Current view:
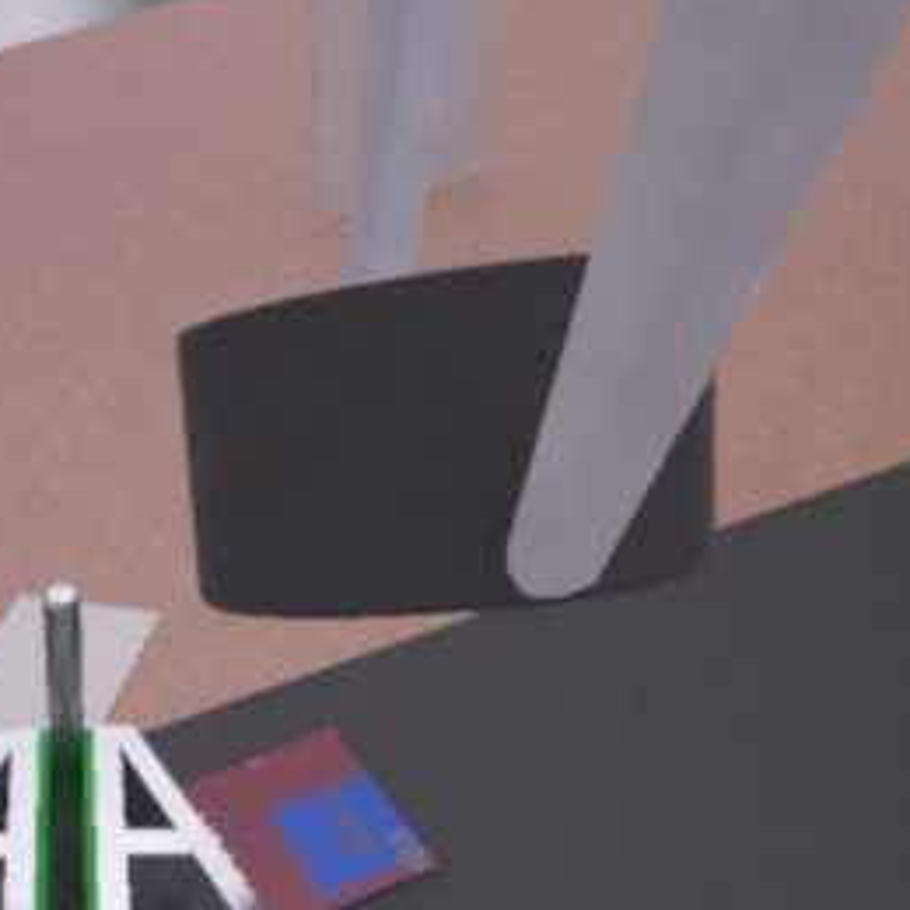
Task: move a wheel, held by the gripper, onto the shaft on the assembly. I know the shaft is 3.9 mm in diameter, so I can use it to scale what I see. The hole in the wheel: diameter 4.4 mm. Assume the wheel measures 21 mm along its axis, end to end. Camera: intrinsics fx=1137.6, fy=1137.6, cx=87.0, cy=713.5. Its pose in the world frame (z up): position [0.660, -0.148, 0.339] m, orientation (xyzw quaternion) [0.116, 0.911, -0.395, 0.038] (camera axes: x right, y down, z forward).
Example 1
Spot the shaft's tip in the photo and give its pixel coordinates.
(61, 594)
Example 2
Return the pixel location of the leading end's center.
(440, 582)
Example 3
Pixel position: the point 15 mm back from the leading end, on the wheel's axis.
(431, 392)
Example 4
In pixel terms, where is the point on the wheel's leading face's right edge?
(696, 558)
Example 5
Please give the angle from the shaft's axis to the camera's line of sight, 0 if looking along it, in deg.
52
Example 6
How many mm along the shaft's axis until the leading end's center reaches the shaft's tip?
12.9 mm
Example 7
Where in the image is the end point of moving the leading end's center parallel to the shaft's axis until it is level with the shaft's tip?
(410, 696)
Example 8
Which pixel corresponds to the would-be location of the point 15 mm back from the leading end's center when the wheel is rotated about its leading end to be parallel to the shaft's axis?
(483, 416)
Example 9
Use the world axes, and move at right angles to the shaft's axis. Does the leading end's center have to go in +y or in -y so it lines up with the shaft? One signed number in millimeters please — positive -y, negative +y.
20.6
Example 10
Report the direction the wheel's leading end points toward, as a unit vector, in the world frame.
[0.12, 0.52, -0.85]
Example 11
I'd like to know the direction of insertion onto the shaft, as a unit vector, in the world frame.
[0.14, -0.04, -0.99]
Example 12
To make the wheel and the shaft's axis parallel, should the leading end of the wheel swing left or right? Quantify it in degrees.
10° left
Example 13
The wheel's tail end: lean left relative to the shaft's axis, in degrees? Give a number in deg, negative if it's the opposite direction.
10
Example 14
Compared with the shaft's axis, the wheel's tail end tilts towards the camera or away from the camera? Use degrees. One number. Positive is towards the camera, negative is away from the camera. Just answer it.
-32
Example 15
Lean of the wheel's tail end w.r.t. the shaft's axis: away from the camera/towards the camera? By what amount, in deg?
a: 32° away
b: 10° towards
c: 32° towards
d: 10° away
a
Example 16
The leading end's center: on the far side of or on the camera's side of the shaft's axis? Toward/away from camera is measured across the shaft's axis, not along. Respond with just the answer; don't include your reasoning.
camera's side
